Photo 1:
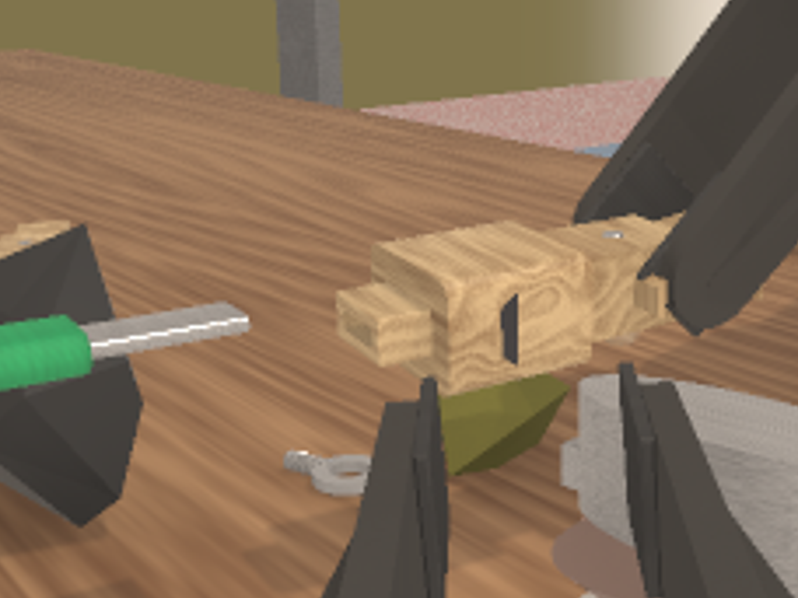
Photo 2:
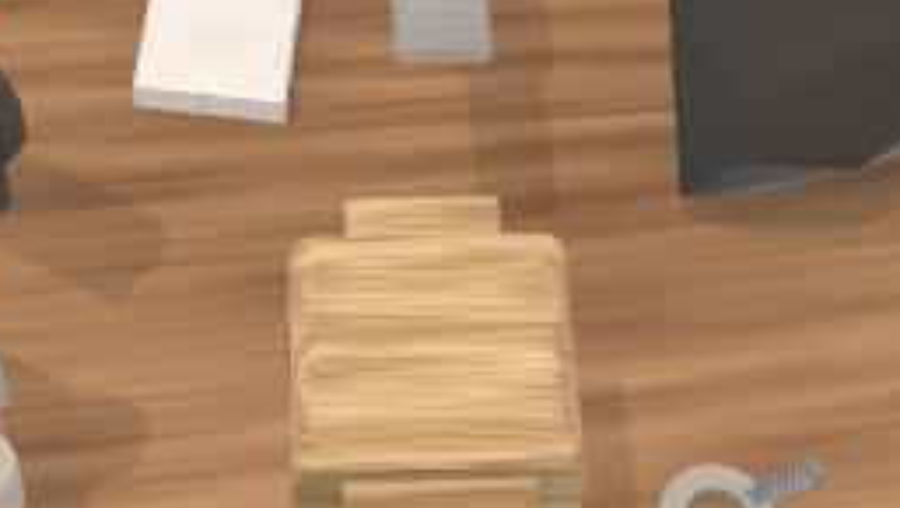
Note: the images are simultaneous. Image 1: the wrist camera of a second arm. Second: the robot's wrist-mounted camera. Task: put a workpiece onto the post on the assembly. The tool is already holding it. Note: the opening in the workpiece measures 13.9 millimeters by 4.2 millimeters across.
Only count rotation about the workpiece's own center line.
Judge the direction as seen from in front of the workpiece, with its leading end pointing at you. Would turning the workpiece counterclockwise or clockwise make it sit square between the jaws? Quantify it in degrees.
clockwise, 4°
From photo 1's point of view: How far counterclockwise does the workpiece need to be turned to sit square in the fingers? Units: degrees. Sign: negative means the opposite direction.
-4
